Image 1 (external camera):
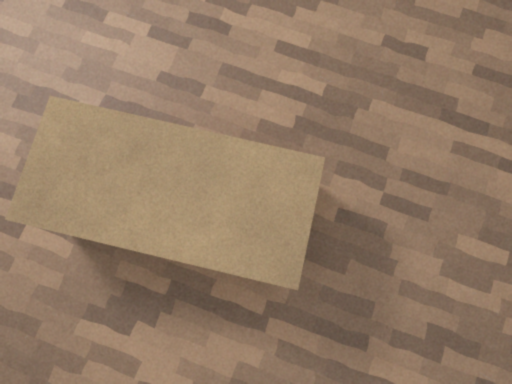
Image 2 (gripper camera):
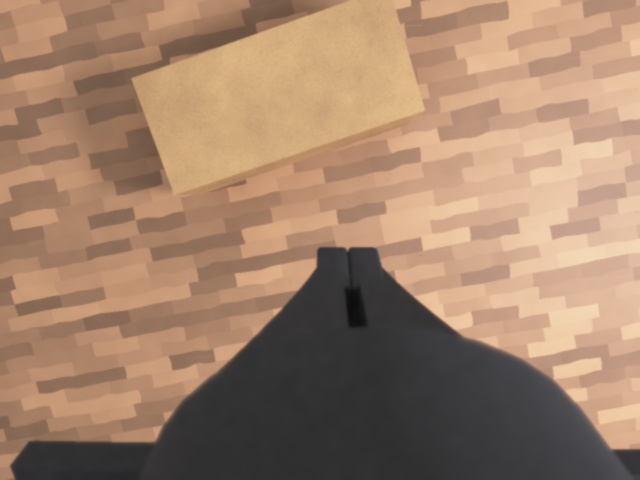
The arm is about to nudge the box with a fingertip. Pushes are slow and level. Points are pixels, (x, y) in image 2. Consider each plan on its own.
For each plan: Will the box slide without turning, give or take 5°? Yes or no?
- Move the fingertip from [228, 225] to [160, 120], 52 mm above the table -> No
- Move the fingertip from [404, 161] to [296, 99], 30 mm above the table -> No
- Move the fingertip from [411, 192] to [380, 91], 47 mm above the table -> No
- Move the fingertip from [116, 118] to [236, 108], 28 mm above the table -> Yes
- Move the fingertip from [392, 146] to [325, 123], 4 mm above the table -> No
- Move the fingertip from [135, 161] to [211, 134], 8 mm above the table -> Yes
